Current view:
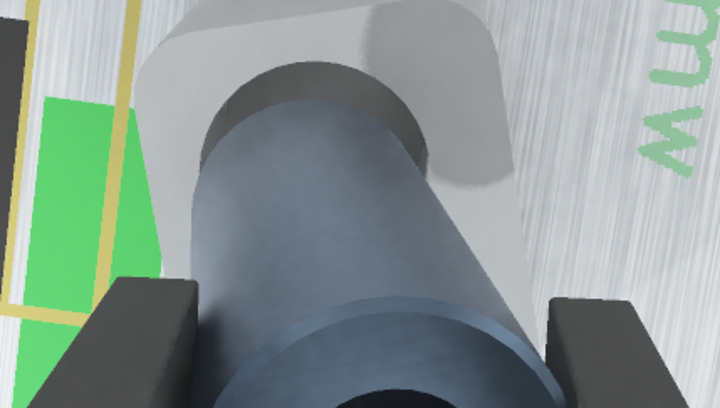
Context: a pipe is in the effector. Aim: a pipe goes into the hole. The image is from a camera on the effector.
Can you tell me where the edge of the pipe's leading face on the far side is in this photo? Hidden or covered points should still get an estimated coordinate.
[286, 324]

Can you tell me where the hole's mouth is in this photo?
[314, 174]

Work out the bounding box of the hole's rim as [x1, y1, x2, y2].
[199, 61, 430, 285]

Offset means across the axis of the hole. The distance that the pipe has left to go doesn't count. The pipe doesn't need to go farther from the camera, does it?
No, it doesn't.

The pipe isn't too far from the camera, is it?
Yes, it is.

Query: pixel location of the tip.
[308, 214]

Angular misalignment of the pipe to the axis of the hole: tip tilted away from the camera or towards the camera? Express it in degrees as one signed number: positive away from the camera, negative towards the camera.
+3.4

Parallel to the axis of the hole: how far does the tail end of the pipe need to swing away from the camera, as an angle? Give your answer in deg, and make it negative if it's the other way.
+3.4

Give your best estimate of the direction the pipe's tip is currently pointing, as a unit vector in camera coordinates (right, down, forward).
[-0.15, -0.13, 0.98]

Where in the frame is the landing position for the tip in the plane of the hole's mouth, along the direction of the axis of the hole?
[314, 186]

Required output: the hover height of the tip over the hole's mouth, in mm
12.1 mm

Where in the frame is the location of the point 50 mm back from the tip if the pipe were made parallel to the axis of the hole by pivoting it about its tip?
[272, 386]

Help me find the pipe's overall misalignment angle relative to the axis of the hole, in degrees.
8.3 deg
